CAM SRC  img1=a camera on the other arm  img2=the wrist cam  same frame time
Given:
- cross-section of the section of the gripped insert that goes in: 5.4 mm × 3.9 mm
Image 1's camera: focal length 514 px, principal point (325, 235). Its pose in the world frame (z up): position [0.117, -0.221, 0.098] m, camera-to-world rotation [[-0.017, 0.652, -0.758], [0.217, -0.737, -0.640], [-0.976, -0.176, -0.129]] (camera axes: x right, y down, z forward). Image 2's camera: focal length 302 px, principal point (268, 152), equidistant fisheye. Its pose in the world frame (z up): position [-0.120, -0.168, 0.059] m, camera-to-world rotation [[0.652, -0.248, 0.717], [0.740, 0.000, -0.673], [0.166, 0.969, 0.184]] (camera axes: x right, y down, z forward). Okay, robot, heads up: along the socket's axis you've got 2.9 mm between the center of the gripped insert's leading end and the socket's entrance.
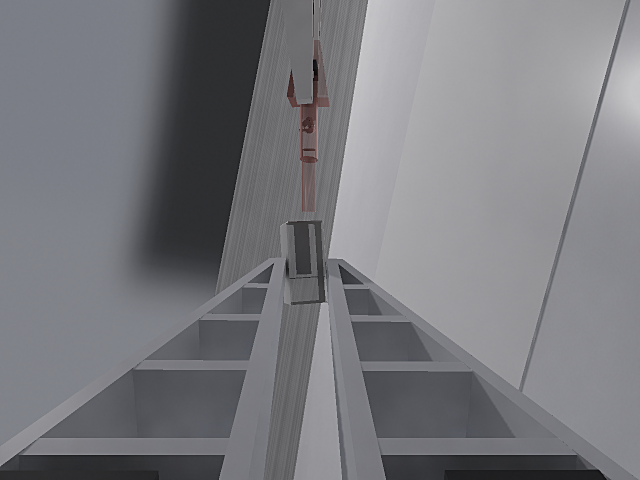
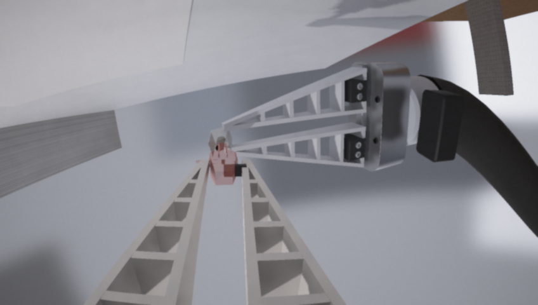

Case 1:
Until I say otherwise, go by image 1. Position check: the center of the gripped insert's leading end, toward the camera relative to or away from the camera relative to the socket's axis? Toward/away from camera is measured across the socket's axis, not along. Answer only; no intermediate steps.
toward
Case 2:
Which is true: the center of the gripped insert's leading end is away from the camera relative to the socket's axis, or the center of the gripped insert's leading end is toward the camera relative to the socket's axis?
toward
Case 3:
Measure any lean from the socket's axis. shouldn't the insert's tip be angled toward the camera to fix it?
yes
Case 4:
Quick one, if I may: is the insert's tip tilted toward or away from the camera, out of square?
Away
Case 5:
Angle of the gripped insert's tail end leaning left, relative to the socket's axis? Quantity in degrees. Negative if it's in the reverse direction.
-3.4
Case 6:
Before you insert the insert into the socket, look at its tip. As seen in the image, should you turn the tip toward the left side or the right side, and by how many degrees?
The right side, 3.4 degrees
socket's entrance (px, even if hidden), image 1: (300, 222)
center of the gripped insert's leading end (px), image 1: (308, 211)
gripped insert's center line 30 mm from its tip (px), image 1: (309, 111)
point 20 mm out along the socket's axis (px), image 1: (297, 157)
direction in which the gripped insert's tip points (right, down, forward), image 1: [0.00, 1.00, 0.01]
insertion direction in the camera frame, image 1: [0.06, 1.00, -0.06]
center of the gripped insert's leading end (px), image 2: (222, 145)
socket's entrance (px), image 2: (219, 147)
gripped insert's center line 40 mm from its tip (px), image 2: (223, 170)
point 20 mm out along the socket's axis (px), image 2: (217, 161)
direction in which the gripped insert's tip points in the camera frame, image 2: [-0.16, -0.33, 0.93]
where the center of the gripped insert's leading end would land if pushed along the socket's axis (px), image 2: (222, 143)
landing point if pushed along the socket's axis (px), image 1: (309, 221)
